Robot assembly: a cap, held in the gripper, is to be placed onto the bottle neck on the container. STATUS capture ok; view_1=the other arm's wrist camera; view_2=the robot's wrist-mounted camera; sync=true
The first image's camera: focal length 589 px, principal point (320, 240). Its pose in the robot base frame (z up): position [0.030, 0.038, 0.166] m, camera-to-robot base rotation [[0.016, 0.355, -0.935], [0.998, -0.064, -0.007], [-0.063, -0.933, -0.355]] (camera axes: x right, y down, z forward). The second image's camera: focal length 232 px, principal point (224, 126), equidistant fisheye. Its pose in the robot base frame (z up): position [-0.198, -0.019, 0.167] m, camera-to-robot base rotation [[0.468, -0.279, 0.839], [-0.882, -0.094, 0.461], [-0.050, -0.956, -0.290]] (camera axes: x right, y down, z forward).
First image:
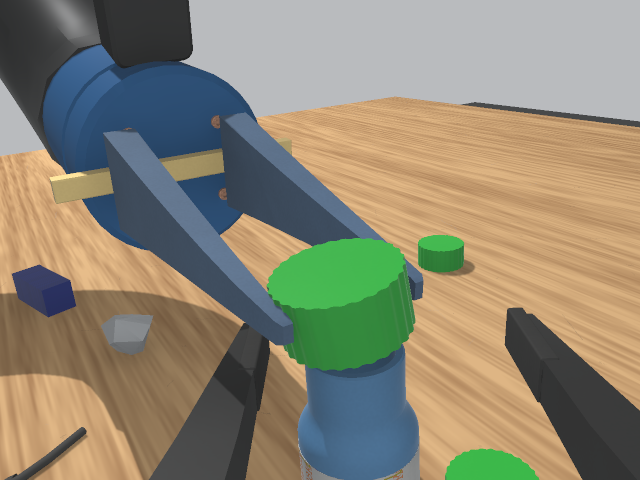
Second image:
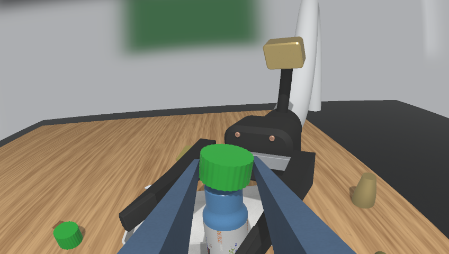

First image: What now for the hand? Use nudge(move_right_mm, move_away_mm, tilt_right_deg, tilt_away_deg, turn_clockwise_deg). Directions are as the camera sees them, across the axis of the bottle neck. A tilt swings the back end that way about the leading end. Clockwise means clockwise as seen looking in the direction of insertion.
nudge(1.1, -0.1, 8, 4, 0)
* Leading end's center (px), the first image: (348, 327)
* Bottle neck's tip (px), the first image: (354, 349)
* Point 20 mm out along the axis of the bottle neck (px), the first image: (350, 272)
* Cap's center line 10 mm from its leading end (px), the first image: (339, 290)
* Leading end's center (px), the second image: (224, 177)
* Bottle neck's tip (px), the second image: (223, 185)
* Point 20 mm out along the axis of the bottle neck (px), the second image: (221, 155)
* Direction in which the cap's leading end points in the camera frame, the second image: [-0.11, 0.95, 0.30]
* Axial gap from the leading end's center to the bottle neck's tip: 6.1 mm
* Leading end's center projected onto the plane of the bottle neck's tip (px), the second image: (224, 185)
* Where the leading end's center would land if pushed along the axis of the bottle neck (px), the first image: (349, 349)
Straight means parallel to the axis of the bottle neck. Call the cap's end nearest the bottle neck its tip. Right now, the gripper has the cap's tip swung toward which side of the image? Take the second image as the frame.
Left
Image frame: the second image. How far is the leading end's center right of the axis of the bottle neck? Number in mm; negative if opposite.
+0.9
